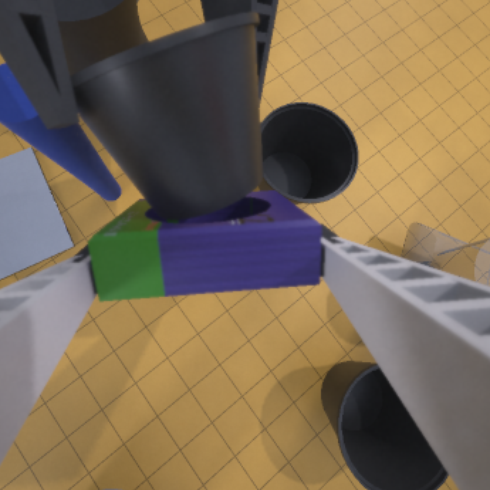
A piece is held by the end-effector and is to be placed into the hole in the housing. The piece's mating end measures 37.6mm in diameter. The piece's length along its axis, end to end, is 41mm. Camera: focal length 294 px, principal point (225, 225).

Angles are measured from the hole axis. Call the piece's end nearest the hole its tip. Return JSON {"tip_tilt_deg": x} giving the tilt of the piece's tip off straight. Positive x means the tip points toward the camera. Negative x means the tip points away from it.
{"tip_tilt_deg": -11}
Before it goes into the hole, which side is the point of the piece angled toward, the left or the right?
It's angled toward the right.
